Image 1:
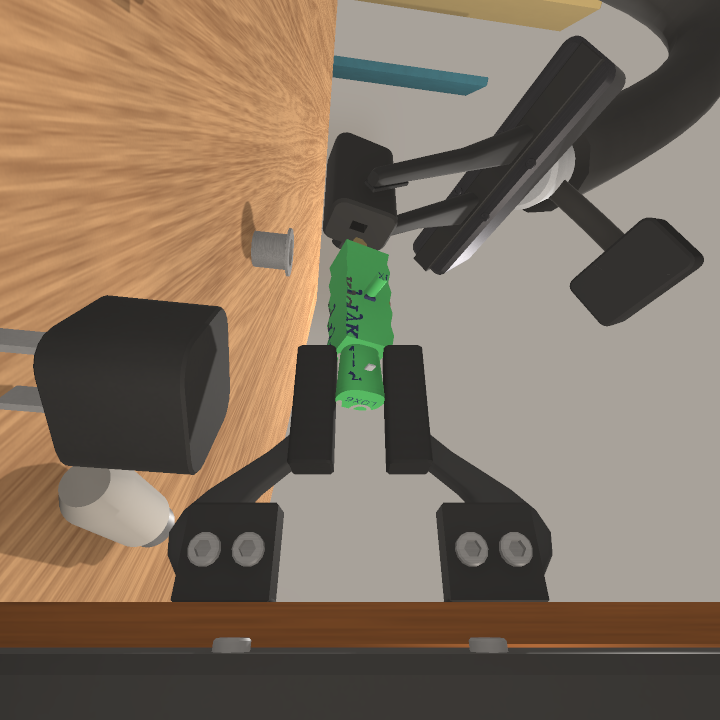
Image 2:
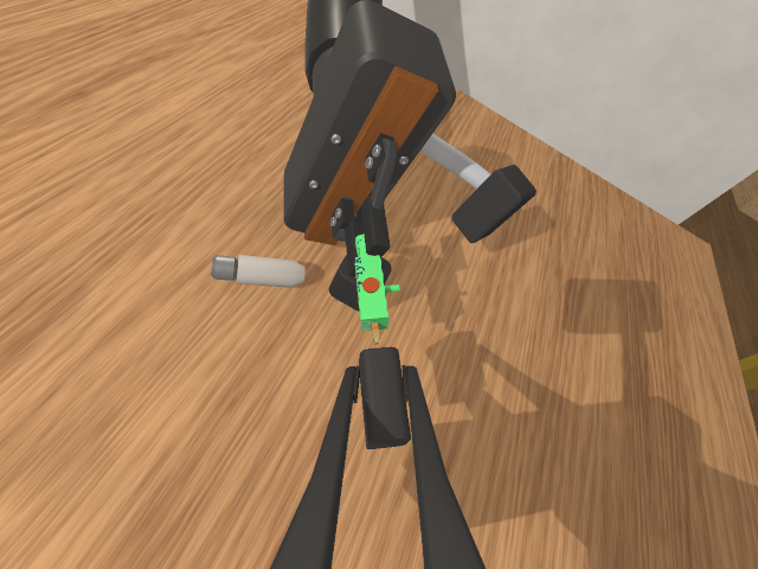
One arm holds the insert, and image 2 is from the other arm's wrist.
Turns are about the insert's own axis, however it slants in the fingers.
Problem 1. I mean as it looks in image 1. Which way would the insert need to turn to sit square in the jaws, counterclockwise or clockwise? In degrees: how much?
26° counterclockwise
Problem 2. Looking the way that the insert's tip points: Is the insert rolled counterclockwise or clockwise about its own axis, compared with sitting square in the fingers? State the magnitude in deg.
26° clockwise
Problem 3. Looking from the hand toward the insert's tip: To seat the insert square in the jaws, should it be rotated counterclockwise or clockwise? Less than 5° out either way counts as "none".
Counterclockwise
